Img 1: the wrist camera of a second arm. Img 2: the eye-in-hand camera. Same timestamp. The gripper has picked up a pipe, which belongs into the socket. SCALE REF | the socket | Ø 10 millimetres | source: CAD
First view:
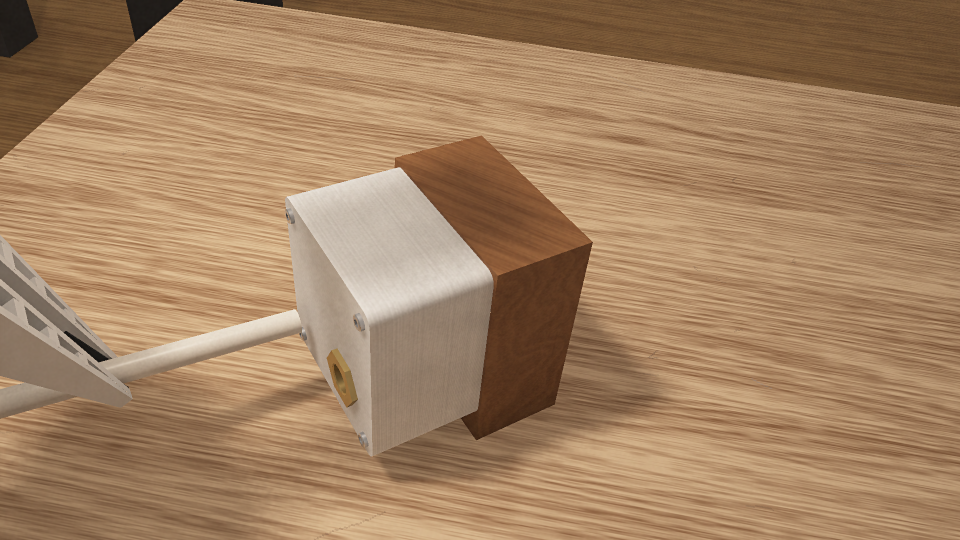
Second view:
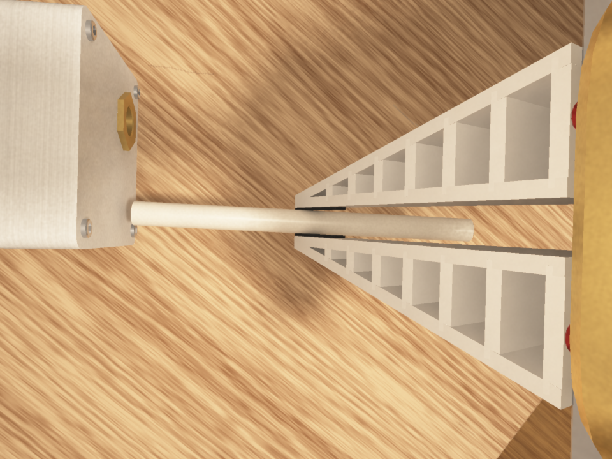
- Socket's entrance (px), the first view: (339, 379)
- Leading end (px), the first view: (297, 321)
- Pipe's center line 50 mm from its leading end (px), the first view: (144, 363)
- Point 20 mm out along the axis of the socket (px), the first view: (278, 402)
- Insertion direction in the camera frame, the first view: [0.85, -0.29, 0.43]
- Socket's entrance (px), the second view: (130, 121)
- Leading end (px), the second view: (134, 213)
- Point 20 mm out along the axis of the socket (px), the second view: (189, 124)
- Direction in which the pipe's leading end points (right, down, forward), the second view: [-1.00, -0.05, -0.08]
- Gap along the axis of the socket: 1.7 mm
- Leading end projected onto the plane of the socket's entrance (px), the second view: (129, 213)
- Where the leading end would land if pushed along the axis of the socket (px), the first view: (302, 319)
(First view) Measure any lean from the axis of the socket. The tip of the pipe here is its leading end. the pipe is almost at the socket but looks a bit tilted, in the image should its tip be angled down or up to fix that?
its tip should be angled up.
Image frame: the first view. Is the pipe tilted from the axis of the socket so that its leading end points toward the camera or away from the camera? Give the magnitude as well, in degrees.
Away, 1 deg
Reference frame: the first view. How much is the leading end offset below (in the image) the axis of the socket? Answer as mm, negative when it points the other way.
-22.8
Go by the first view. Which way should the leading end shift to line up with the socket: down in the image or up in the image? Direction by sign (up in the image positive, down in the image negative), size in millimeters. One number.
-22.8
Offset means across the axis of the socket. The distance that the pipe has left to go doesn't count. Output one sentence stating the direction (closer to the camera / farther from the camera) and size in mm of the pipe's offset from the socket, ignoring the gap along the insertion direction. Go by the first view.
The pipe is 21.7 mm farther from the camera.
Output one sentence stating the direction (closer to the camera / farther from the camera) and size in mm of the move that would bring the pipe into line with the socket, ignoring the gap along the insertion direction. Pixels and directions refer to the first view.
Move it 21.7 mm closer to the camera.
